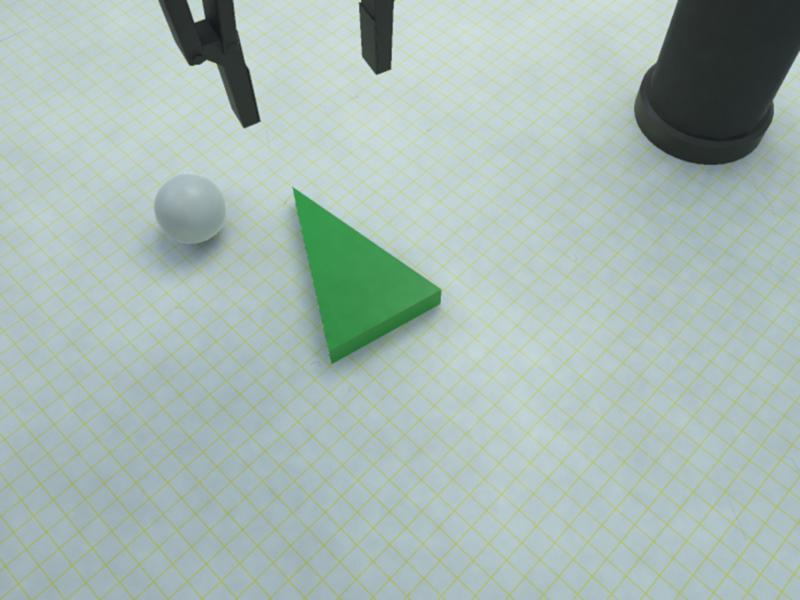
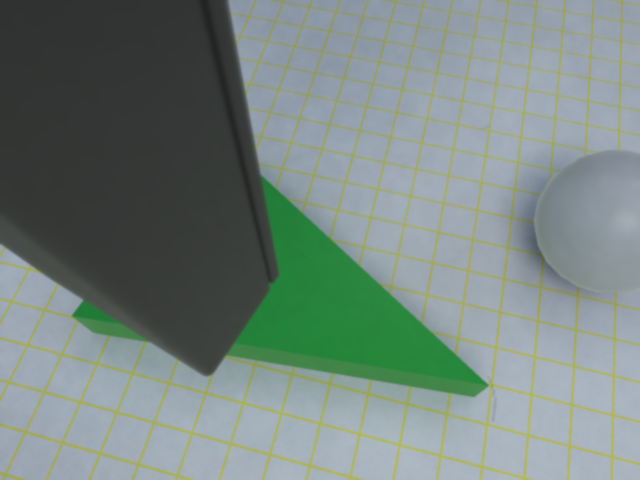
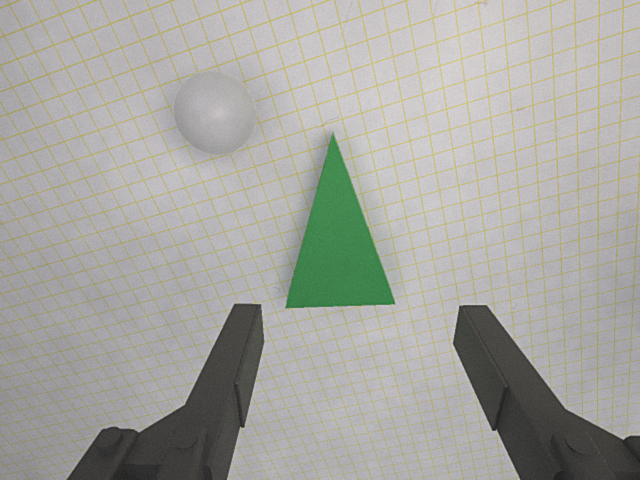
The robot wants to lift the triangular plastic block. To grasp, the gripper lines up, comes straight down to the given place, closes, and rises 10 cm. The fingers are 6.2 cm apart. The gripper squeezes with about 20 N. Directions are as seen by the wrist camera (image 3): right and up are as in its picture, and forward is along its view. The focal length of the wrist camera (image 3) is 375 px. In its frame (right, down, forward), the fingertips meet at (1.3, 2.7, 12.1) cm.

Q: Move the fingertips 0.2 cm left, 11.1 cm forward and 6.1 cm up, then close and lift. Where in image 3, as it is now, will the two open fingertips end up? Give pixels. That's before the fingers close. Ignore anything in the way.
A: (287, 184) and (387, 184)

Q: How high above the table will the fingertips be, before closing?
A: 0.6 cm

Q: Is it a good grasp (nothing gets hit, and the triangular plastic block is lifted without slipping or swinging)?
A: Yes

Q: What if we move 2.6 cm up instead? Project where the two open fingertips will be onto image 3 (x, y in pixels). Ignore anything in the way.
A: (263, 242) and (455, 242)

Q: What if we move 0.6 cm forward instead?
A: (265, 319) and (449, 320)

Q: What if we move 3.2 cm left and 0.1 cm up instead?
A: (164, 320) and (355, 321)
